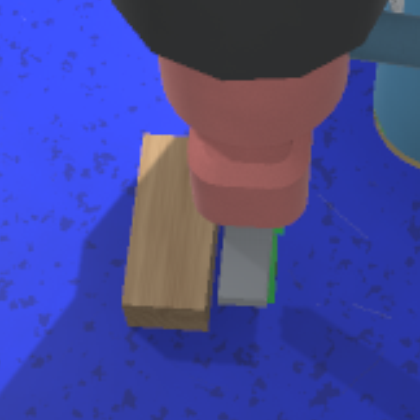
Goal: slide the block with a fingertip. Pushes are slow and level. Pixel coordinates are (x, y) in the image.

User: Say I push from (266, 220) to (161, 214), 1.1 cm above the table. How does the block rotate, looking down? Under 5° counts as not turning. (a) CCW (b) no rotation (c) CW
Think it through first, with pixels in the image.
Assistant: In the image, it goes mostly left.
The center of mass is at (175, 231).
The push's line passes above the center of mass.
Pushing left, above the center of mass, turns it counterclockwise.
Answer: a
